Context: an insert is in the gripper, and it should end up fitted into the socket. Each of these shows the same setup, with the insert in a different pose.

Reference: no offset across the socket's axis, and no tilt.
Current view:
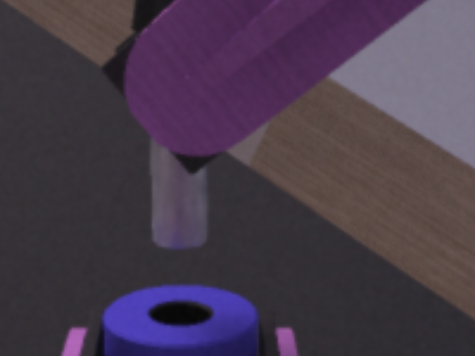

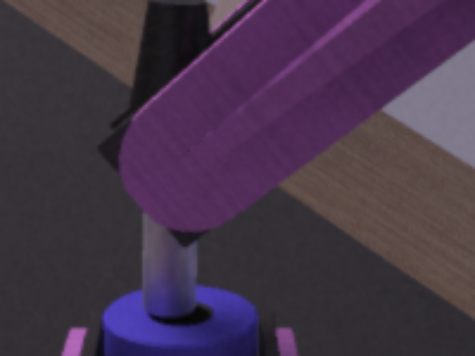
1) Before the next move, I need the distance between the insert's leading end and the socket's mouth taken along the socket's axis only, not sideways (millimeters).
1.0
